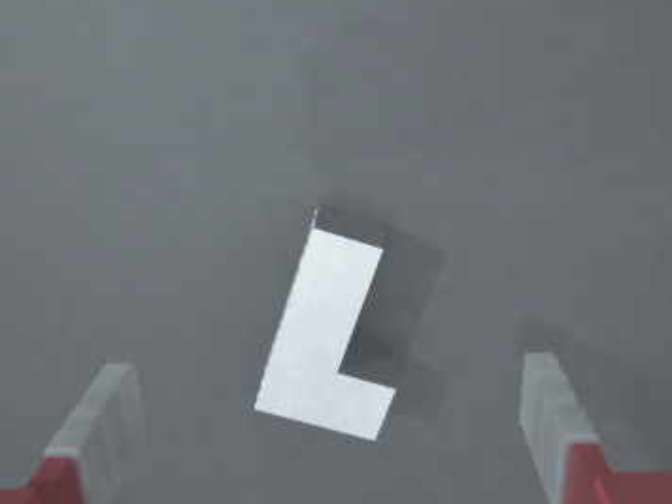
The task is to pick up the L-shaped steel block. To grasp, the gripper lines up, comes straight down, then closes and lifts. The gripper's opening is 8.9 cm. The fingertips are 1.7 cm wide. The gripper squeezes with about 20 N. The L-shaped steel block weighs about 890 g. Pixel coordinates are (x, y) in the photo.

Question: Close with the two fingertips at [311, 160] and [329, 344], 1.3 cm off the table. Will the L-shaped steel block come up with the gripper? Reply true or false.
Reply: false
